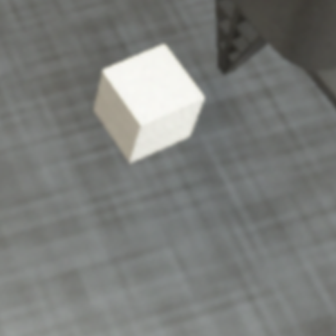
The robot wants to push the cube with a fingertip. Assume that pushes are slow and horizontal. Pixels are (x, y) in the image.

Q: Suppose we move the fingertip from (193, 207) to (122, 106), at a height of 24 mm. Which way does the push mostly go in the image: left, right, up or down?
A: up

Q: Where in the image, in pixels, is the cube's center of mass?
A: (146, 104)

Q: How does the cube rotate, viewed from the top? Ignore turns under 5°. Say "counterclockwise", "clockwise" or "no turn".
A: clockwise
